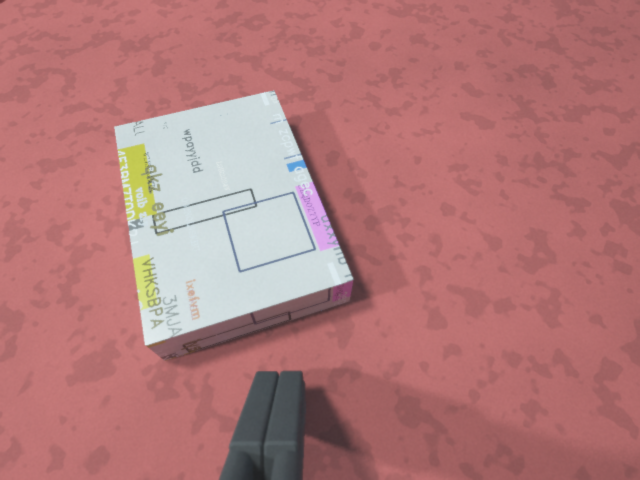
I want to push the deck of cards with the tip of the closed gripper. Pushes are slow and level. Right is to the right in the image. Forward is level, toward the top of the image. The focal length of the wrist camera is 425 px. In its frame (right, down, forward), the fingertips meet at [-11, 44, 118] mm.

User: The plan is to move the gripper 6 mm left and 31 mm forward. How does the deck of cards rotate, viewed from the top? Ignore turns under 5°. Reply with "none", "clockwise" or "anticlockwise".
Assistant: none
